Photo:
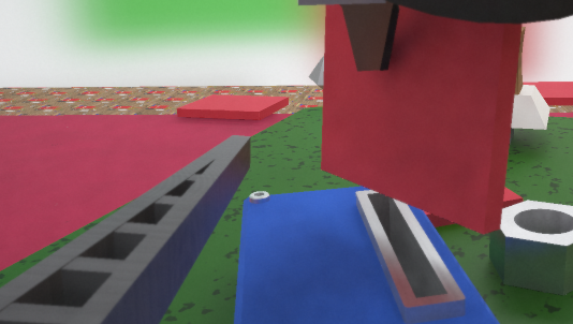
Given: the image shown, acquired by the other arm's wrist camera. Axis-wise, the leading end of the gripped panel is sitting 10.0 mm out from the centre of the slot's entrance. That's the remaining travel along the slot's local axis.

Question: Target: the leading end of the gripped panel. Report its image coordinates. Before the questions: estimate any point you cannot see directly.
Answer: (399, 196)
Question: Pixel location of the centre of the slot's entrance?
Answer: (399, 234)
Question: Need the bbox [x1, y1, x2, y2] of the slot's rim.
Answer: [366, 191, 447, 298]
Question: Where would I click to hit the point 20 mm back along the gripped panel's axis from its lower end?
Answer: (403, 121)
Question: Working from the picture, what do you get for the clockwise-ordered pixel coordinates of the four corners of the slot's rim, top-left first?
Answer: (366, 194), (388, 191), (447, 293), (416, 298)
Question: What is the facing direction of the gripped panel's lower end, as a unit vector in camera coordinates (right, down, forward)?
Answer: [-0.06, 0.97, 0.24]
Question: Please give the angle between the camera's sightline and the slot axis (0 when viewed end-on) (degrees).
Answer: 65 degrees
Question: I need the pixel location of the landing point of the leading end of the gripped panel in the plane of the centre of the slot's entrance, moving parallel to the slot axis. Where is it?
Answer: (399, 230)
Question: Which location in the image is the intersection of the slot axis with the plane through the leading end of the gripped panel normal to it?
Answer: (399, 199)
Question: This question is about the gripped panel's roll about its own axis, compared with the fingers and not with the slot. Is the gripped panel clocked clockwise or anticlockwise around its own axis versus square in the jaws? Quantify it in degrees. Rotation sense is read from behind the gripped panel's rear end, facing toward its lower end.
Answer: Anticlockwise, 30 degrees
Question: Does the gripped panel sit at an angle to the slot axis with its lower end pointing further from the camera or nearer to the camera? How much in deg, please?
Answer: Nearer, 4 degrees
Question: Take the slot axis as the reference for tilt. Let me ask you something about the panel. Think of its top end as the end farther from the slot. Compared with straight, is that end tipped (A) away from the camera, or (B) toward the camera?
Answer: A
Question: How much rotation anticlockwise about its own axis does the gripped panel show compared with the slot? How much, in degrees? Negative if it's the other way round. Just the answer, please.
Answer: 30
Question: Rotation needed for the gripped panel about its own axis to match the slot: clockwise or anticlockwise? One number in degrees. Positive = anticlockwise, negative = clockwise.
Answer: -30
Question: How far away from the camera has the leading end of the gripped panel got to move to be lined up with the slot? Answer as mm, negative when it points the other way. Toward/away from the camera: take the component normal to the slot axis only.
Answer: -2.6
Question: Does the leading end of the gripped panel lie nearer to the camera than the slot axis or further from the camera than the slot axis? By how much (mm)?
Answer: Further, 2.6 mm
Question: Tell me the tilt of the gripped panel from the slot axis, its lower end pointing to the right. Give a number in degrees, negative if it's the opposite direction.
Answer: -5
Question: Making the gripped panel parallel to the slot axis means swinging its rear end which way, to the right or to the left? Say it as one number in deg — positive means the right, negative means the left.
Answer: -5
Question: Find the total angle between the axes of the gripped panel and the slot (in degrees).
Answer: 6 degrees
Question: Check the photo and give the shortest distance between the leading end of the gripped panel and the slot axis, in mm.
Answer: 2.6 mm
